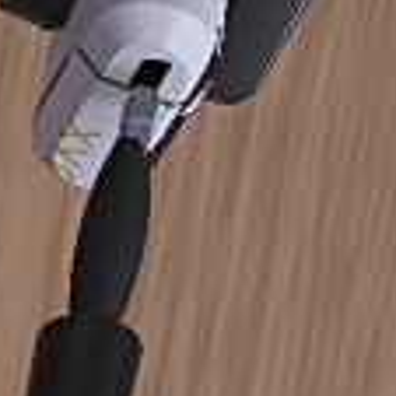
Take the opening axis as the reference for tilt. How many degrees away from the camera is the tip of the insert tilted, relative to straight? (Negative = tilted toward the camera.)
-9°
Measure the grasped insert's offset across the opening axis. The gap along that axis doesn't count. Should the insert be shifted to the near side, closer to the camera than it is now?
Yes
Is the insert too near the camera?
No
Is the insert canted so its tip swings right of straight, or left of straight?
Right
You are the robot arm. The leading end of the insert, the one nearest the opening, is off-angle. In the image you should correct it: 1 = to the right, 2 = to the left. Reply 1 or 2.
2
